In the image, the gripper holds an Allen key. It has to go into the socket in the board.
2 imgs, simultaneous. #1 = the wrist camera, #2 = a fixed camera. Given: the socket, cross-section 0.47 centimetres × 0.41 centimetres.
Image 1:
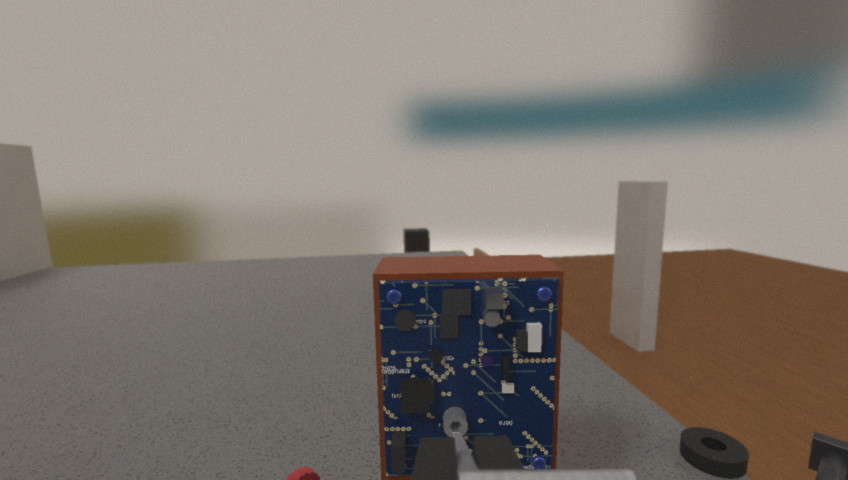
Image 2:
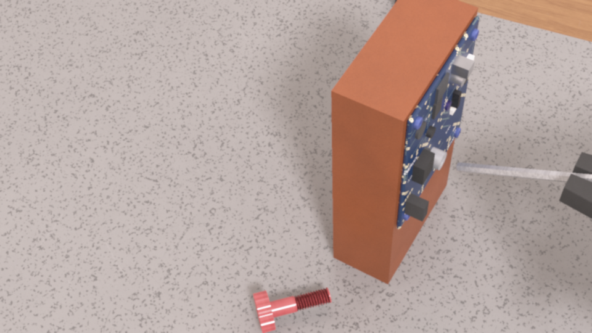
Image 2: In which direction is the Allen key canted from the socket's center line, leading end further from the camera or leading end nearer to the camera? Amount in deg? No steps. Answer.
further, 26°
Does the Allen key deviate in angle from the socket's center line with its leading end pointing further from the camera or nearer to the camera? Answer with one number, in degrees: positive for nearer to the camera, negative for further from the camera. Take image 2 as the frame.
-26
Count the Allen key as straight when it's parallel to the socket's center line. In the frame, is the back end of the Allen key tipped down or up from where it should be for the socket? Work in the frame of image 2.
up
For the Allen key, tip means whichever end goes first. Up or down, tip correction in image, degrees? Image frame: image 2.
Up 15°
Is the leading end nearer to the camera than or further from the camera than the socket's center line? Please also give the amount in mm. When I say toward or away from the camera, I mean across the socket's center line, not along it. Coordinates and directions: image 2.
nearer, 0.6 mm
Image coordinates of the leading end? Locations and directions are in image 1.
(457, 438)
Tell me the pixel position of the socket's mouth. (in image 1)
(455, 427)
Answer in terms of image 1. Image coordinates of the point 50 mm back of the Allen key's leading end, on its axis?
(464, 460)
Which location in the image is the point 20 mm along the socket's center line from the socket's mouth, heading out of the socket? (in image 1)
(460, 465)
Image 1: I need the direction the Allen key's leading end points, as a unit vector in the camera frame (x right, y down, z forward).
[0.03, 0.33, 0.94]
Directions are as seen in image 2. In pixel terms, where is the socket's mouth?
(442, 161)
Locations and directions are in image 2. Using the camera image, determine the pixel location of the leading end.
(458, 166)
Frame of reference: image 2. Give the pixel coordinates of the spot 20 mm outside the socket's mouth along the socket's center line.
(485, 179)
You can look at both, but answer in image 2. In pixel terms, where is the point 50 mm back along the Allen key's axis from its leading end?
(565, 177)
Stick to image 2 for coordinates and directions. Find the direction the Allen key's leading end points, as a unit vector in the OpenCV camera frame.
[-0.72, -0.08, 0.69]
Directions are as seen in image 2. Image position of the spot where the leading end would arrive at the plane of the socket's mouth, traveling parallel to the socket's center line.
(442, 160)
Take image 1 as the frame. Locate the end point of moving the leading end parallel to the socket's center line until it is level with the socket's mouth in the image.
(455, 425)
